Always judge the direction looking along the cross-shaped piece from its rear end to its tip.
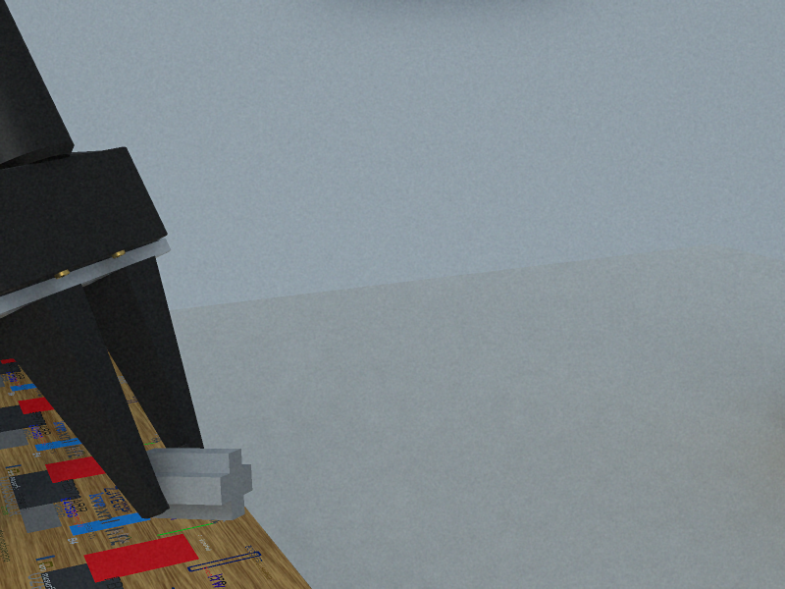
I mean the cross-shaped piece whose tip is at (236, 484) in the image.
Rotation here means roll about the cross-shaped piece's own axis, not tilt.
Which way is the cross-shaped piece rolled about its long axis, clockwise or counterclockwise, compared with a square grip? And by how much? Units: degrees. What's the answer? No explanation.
11.2° counterclockwise

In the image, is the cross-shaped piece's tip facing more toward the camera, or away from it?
toward

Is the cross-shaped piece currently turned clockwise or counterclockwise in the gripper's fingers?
counterclockwise
